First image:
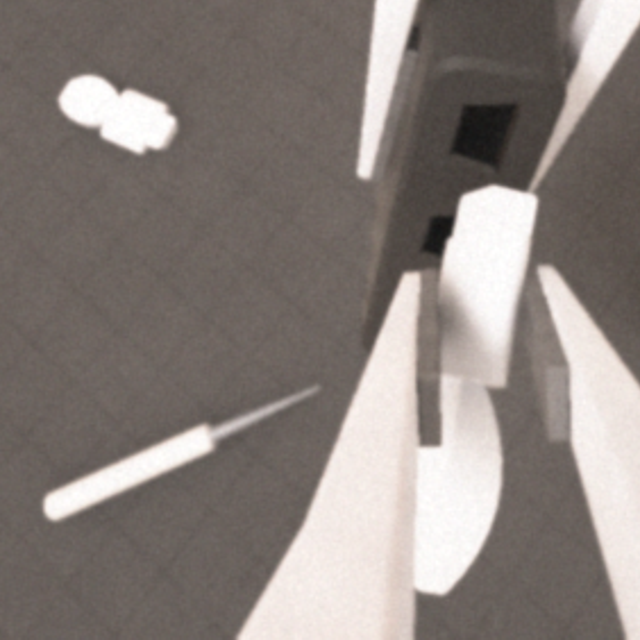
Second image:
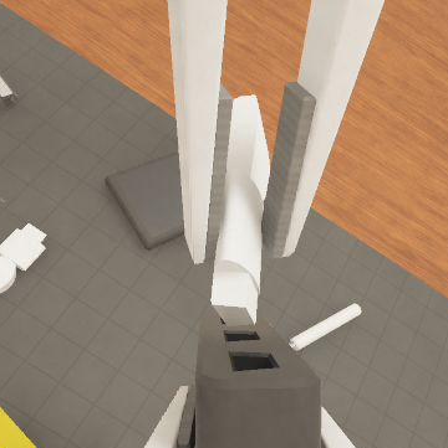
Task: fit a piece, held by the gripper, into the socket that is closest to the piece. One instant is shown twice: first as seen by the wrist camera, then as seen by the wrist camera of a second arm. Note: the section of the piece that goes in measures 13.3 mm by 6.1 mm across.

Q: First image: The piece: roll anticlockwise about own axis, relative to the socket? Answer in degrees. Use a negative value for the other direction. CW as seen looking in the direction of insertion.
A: -16
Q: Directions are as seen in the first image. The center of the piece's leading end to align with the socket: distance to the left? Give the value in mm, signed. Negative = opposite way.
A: 1.8
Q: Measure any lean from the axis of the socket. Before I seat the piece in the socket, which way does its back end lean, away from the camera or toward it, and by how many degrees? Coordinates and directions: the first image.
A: Away from the camera, by 24 degrees.
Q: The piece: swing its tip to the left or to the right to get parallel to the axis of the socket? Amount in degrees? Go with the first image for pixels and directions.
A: left, 11°
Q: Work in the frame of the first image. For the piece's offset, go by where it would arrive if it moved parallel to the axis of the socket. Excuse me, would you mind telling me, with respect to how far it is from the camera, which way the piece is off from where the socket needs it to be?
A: Too far from the camera
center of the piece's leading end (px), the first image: (495, 196)
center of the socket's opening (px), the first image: (482, 136)
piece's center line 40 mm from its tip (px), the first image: (436, 498)
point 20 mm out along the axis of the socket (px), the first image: (482, 250)
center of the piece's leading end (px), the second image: (235, 316)
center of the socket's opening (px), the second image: (252, 360)
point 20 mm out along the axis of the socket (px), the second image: (252, 249)
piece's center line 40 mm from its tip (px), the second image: (248, 143)
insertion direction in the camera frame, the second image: [0.00, 1.00, 0.09]
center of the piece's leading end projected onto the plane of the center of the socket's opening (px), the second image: (235, 355)
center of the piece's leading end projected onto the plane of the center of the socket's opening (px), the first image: (495, 157)
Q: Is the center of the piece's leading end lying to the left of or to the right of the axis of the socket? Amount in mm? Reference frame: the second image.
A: left, 3.2 mm
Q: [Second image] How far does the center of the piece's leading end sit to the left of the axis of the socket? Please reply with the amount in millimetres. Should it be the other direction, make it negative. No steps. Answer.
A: 3.2
